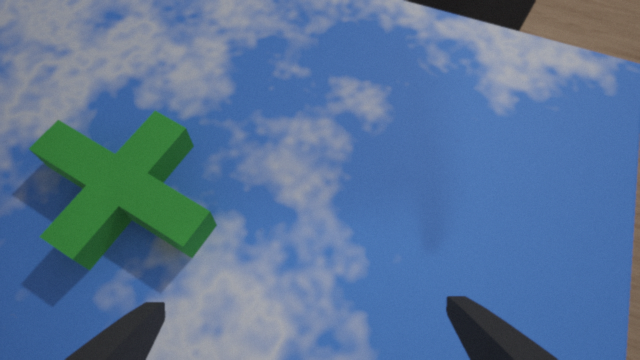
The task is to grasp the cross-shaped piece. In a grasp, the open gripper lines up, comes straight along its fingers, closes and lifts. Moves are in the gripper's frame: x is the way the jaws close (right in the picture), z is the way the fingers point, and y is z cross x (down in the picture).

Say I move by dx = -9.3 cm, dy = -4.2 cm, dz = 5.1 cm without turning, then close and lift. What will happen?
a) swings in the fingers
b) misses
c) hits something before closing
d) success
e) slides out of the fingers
d

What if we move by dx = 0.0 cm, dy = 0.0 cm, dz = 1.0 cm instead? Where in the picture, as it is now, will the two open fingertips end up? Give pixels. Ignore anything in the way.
[173, 297] and [437, 292]

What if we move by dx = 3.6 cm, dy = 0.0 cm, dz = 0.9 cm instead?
[273, 296] and [536, 291]
